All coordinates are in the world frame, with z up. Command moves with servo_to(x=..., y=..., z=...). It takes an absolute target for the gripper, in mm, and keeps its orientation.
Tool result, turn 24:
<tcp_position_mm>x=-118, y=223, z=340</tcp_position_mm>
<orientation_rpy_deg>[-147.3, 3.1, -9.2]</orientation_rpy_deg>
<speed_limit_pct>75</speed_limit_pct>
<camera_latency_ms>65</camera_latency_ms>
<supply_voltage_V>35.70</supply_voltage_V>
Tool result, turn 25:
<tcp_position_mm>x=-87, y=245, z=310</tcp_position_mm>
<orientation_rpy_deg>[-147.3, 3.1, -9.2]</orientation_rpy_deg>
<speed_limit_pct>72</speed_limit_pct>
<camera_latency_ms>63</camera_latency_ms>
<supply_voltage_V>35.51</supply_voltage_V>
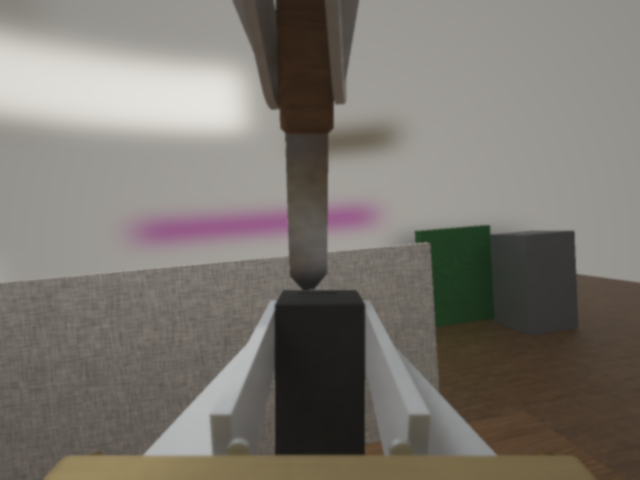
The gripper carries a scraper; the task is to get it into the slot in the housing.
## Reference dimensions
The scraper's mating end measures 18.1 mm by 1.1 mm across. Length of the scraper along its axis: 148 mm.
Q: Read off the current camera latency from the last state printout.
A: 63 ms
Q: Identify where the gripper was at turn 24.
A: x=-118, y=223, z=340
